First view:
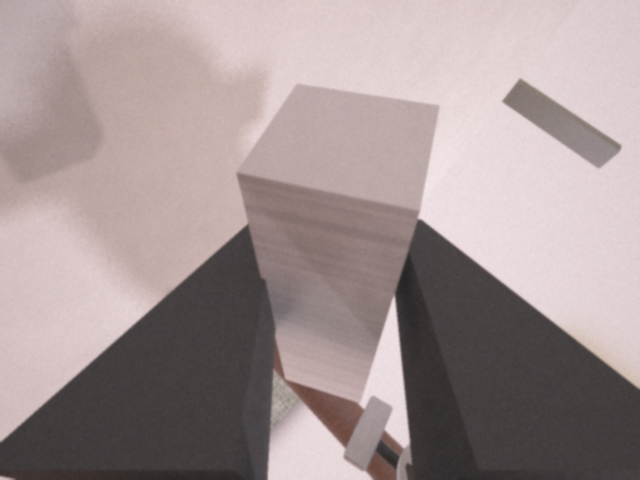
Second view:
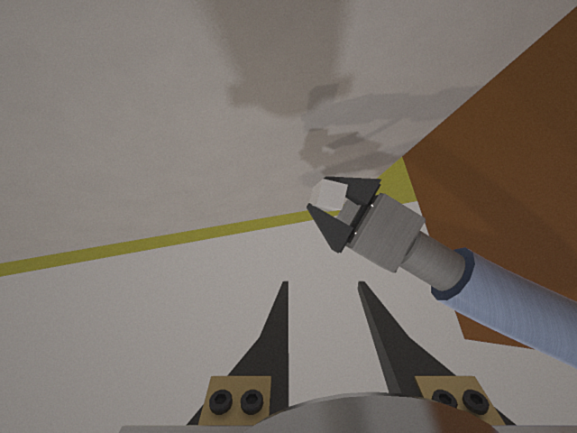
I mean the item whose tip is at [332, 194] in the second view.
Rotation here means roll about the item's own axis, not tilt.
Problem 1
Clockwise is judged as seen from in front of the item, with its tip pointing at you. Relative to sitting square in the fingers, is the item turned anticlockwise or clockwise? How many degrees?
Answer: Anticlockwise, 17°
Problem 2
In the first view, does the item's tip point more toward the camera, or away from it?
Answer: Away
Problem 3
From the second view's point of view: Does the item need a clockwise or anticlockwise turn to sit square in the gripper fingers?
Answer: Clockwise
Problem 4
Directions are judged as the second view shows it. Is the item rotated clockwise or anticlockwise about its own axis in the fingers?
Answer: Anticlockwise
